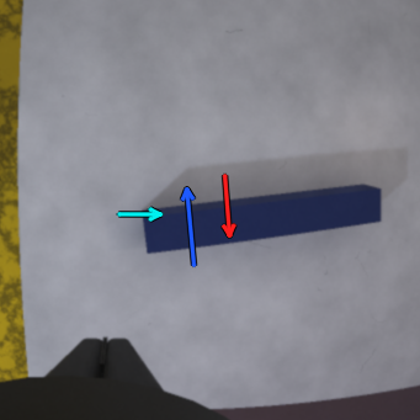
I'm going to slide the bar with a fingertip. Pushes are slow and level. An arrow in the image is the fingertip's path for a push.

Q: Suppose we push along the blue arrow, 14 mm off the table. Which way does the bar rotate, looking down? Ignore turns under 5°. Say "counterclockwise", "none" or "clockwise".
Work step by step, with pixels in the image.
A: The push goes from [193, 264] to [186, 189].
In the image, it goes mostly up.
The center of mass is at [267, 216].
The push's line passes left of the center of mass.
Pushing up, left of the center of mass, turns it clockwise.
Answer: clockwise
